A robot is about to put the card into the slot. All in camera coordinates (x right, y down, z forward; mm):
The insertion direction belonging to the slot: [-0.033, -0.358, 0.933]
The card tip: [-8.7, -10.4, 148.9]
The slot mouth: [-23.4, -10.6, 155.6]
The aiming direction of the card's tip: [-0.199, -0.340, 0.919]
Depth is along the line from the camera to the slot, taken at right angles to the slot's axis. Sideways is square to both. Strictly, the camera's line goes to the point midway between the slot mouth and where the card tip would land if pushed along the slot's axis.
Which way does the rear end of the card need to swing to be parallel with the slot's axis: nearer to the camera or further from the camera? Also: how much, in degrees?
further, 3 degrees

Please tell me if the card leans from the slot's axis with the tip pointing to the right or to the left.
left

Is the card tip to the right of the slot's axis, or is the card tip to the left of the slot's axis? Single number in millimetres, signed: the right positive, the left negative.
13.5

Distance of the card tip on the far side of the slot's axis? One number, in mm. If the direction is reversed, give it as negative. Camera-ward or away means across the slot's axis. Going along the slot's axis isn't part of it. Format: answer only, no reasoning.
-5.6
